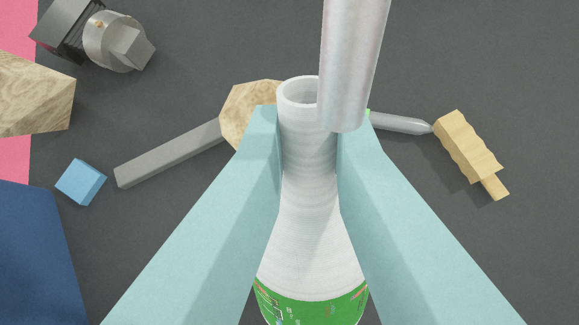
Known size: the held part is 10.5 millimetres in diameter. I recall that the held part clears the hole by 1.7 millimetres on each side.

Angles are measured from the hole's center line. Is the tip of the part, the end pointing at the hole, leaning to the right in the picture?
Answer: No

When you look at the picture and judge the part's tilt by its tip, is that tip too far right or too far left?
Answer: The tip is too far left.

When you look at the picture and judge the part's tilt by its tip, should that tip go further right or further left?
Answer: The tip should go further right.

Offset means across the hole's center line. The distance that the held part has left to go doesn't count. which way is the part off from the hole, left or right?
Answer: right

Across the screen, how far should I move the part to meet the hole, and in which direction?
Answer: 7.7 mm to the left

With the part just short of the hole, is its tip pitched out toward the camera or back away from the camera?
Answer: Back away from the camera

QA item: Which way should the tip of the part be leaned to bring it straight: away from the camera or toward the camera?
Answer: The tip should be leaned 7° toward the camera.

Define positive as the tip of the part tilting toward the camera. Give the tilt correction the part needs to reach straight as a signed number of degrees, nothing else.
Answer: 7

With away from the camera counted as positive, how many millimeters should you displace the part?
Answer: 16.8 mm
